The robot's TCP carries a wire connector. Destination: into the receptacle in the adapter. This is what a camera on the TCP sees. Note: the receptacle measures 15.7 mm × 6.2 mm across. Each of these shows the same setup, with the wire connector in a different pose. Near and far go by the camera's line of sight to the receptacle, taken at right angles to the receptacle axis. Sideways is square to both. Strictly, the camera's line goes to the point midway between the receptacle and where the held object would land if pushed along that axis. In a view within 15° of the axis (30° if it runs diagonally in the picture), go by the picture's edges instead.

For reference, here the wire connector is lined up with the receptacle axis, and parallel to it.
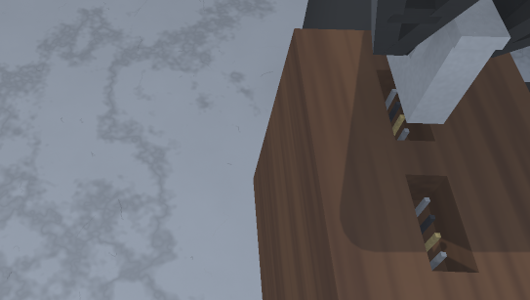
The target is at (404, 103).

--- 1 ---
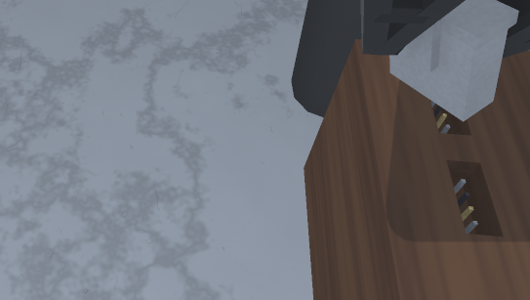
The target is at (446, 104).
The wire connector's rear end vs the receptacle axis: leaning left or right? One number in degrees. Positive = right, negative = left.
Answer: -17.0

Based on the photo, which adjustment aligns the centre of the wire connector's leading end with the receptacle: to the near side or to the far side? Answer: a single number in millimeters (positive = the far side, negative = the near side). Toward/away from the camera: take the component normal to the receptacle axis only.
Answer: 19.4

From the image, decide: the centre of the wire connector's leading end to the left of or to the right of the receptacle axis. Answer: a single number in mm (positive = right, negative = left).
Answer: -2.7

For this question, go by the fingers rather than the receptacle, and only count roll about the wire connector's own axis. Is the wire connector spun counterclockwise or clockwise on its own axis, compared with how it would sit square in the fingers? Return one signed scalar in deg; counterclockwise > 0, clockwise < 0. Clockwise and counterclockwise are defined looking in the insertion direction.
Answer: 30.3
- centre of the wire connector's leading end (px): (438, 87)

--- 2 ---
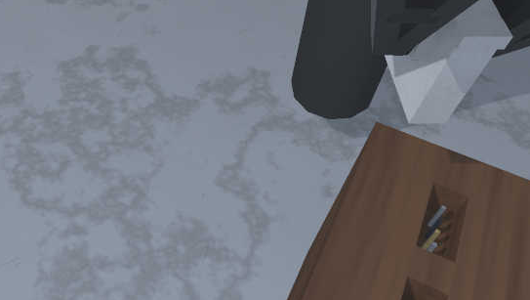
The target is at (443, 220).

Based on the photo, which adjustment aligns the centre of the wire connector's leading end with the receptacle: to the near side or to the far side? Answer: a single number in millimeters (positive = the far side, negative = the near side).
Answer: -4.2

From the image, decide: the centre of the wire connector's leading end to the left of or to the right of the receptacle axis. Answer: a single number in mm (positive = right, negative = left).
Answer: -15.3

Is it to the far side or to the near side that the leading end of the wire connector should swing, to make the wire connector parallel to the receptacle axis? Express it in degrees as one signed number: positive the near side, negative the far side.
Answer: 6.0

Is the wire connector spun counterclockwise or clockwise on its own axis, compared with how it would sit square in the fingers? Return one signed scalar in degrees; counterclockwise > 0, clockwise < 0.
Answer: 2.3
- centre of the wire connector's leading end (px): (412, 88)

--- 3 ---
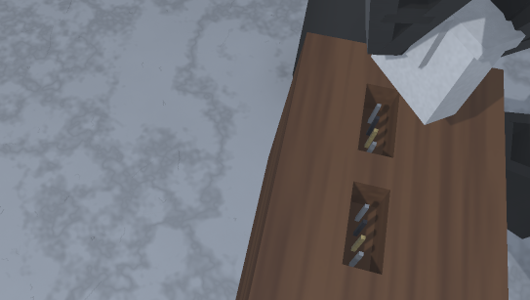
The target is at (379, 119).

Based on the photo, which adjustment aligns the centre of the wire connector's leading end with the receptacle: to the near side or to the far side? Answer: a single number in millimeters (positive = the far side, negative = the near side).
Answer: 1.9

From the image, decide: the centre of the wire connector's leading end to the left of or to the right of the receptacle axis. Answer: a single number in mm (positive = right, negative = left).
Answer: 1.5

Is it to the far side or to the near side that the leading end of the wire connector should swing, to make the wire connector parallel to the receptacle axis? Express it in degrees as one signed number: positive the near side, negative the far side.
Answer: -0.3

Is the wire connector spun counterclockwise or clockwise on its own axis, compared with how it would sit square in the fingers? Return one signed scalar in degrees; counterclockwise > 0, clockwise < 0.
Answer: 23.2
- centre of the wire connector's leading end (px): (410, 85)
